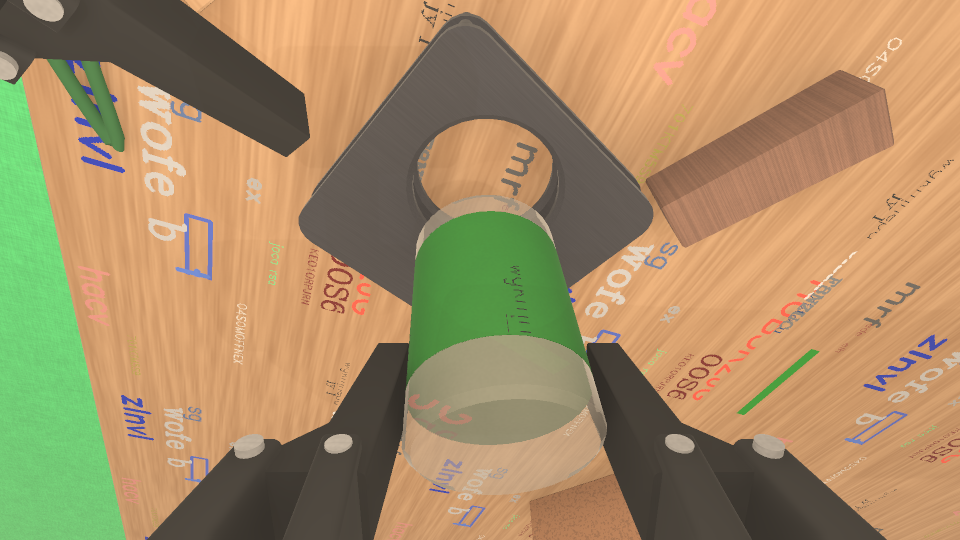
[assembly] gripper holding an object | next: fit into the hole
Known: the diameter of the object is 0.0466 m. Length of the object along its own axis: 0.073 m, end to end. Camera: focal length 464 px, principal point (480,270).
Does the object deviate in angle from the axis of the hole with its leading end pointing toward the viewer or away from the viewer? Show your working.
Leading end at (484,250)
50 mm back along its center line: (496,368)
If it were straight, that would be at (486,361)
The difference has a component of 7.6 px away from the viewer
At about 2.56 px/mm, that's 7.6 / 2.56 = 3.0 mm
Its back end leans asin(3.0 / 50) = 3° that way, so its leading end points toward the viewer
=> Toward
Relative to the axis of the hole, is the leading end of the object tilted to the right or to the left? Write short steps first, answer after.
Leading end at (484,250)
50 mm back along its center line: (496,368)
If it were straight, that would be at (486,361)
The difference has a component of 10.8 px to the right
At about 3.83 px/mm, that's 10.8 / 3.83 = 2.8 mm
Its back end leans asin(2.8 / 50) = 3° that way, so its leading end points to the left
=> Left
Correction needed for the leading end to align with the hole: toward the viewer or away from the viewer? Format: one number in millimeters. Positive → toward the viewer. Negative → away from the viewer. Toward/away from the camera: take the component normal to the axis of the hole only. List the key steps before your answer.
Leading end at (484,250), hole at (485,193)
Gap along the axis ≈ 18.9 mm
Pushed straight in, it lands at (484,221)
Its miss has a component of 27.4 px away from the viewer
Scale that way ≈ 2.37 px/mm
Offset = 27.4 / 2.37 = 11.6 mm
=> 11.6
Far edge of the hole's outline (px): (486,253)
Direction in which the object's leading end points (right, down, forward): [-0.06, -0.65, 0.75]
